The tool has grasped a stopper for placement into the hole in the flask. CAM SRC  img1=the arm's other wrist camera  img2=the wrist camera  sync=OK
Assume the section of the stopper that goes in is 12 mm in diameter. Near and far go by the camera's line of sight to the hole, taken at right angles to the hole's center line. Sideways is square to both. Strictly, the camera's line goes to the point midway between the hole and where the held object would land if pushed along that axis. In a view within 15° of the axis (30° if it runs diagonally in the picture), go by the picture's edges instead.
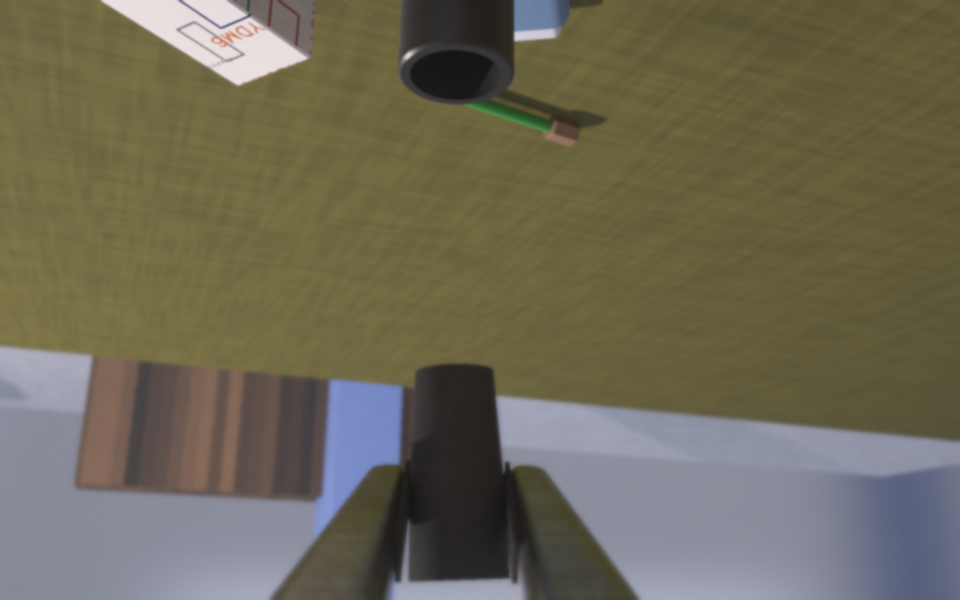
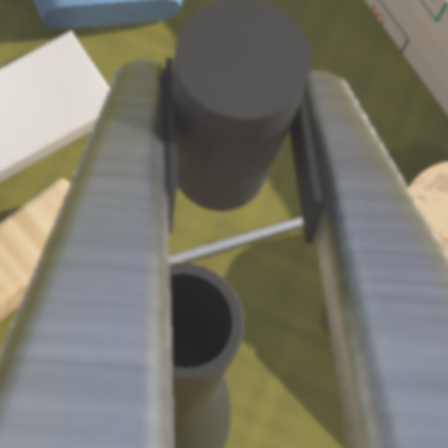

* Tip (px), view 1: (454, 371)
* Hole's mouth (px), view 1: (456, 76)
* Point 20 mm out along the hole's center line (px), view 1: (453, 209)
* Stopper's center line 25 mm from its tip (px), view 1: (459, 570)
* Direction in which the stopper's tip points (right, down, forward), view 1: [-0.03, -0.96, 0.28]
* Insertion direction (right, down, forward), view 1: [0.01, -0.95, 0.32]
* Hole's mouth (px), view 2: (184, 320)
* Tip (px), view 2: (219, 167)
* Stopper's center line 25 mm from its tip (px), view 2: (241, 62)
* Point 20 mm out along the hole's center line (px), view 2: (201, 278)
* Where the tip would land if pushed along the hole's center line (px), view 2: (182, 272)
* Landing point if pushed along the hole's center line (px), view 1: (460, 100)
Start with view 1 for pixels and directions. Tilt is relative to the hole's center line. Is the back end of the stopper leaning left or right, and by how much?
Right, 2°
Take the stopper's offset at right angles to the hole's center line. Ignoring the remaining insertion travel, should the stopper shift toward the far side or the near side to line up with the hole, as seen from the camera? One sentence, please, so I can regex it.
It should shift toward the near side.
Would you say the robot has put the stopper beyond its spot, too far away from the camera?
Yes
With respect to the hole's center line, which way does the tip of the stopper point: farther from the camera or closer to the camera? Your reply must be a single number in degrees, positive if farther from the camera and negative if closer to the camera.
-2
